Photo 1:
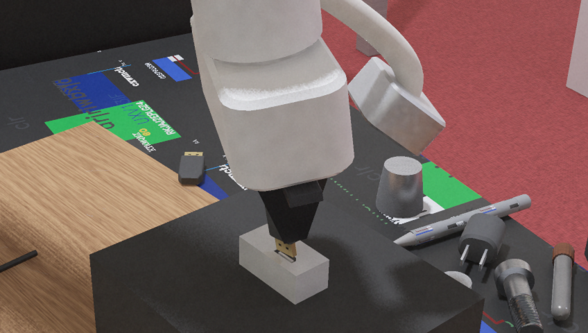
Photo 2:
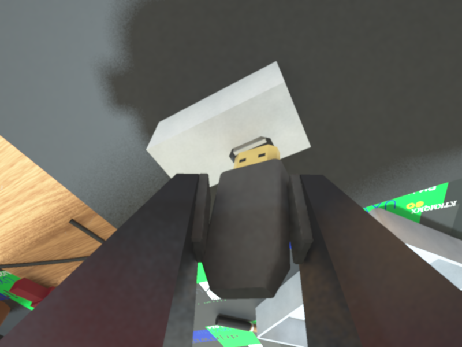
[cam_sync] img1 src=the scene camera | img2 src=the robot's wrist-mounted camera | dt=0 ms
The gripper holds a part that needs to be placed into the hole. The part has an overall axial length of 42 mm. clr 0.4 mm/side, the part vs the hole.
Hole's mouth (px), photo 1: (286, 255)
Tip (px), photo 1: (287, 251)
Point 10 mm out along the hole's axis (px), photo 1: (286, 239)
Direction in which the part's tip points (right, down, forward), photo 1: [0.14, 0.90, 0.42]
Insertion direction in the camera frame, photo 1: [-0.03, 0.87, 0.50]
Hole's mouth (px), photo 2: (249, 148)
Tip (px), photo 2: (256, 153)
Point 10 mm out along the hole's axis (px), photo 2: (251, 167)
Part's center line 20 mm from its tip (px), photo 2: (250, 205)
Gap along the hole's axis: 3 mm
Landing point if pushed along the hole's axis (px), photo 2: (255, 147)
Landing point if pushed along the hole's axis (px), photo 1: (287, 257)

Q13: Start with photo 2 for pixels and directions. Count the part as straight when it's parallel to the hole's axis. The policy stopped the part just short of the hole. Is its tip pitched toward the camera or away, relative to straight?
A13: Its tip is pitched toward the camera.

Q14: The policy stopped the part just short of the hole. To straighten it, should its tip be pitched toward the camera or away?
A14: Its tip should be pitched away from the camera.

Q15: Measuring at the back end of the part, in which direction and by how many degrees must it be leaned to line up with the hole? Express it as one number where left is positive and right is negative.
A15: -8°

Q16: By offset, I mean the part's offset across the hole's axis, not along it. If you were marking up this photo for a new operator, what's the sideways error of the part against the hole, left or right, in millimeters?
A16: Right, 2 mm

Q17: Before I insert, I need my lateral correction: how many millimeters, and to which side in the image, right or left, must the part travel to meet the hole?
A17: 2 mm, left
